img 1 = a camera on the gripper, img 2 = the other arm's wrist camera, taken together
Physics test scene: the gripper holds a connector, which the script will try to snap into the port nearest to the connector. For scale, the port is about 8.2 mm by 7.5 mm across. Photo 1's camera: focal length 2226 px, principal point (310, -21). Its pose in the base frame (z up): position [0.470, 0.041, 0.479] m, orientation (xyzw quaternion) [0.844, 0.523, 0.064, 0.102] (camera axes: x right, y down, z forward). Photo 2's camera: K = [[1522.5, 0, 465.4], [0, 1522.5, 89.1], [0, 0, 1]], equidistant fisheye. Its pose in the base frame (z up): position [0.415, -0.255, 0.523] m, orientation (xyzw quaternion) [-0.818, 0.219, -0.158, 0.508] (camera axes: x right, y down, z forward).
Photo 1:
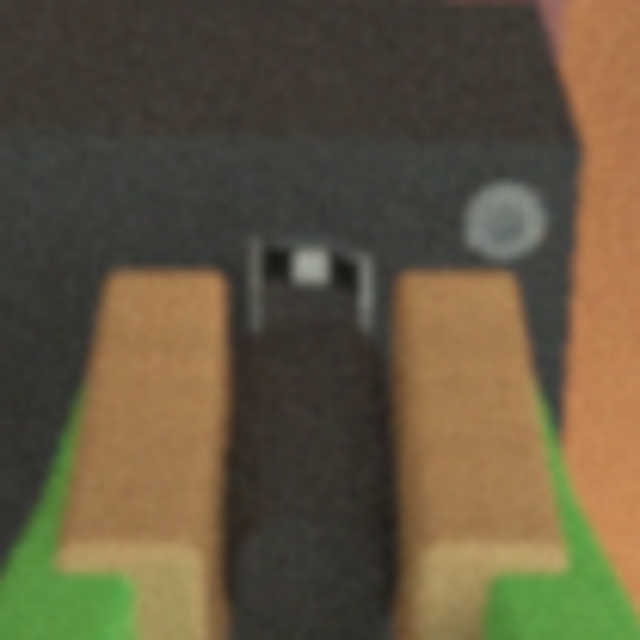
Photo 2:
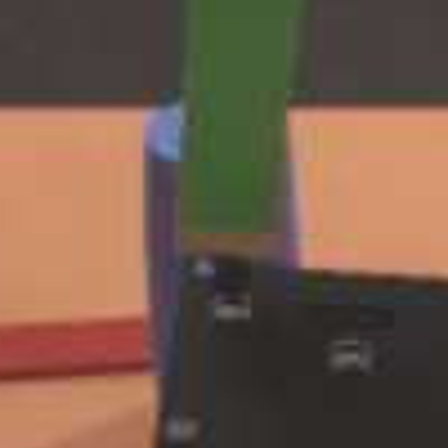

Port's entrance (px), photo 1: (309, 297)
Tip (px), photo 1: (309, 332)
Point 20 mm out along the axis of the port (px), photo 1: (309, 436)
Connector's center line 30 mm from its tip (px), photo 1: (310, 539)
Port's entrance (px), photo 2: (231, 307)
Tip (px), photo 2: (232, 287)
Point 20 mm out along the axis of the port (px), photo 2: (234, 233)
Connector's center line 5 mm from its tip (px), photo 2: (231, 268)
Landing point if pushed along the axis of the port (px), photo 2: (231, 307)
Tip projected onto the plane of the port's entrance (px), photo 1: (309, 296)

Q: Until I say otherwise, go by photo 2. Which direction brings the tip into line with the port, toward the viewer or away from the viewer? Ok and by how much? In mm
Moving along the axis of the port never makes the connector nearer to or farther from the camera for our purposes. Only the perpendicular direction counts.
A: 0.0 mm

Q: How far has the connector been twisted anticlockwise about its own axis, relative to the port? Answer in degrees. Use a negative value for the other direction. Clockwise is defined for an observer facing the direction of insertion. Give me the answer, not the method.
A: +2

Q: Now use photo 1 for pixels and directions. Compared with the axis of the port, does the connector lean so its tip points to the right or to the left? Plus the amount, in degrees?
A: 0 degrees

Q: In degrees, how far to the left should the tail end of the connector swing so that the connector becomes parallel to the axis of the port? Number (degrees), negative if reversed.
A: 0
